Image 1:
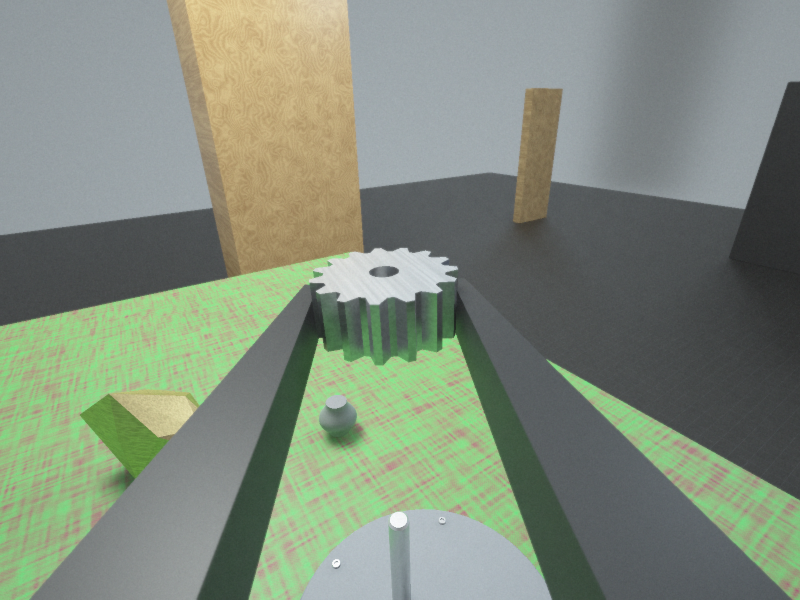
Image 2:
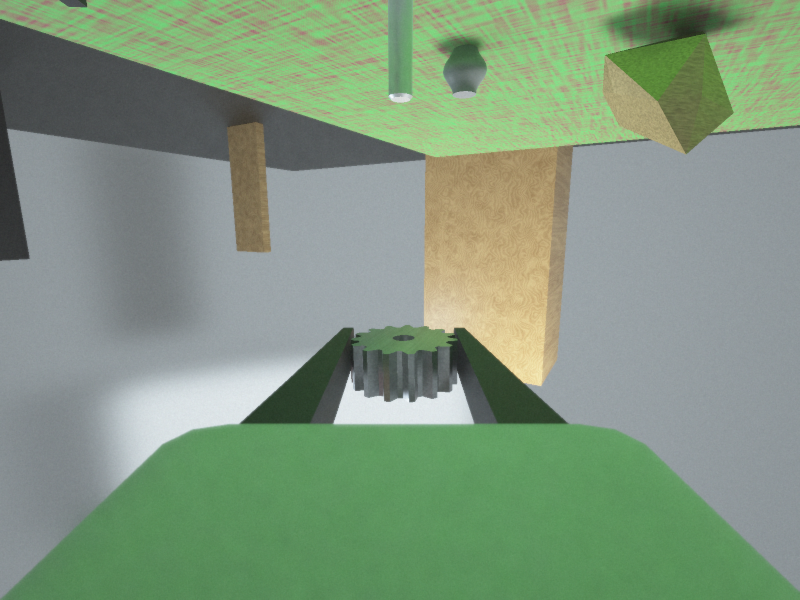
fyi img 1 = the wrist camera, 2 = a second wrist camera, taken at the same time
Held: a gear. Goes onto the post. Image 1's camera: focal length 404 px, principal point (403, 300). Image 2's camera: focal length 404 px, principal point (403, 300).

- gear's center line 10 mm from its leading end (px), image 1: (385, 296)
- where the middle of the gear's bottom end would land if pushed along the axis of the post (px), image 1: (395, 517)
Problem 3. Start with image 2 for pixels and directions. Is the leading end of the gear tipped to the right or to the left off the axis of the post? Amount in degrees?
1° left
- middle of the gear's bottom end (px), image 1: (387, 325)
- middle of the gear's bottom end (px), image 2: (403, 337)
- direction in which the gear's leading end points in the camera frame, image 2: [-0.02, -0.98, -0.18]
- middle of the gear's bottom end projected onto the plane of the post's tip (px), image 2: (403, 100)
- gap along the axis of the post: 90.2 mm
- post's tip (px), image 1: (398, 519)
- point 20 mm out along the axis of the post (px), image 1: (397, 484)
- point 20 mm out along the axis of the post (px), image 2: (400, 157)
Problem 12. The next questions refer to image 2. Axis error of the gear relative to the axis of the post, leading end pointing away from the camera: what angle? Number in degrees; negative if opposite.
1
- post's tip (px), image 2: (400, 99)
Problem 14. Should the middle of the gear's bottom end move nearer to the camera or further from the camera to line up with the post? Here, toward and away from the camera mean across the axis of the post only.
nearer
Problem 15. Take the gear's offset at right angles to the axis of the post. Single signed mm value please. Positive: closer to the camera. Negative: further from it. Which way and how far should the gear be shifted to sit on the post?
1.0
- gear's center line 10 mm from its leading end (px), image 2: (404, 361)
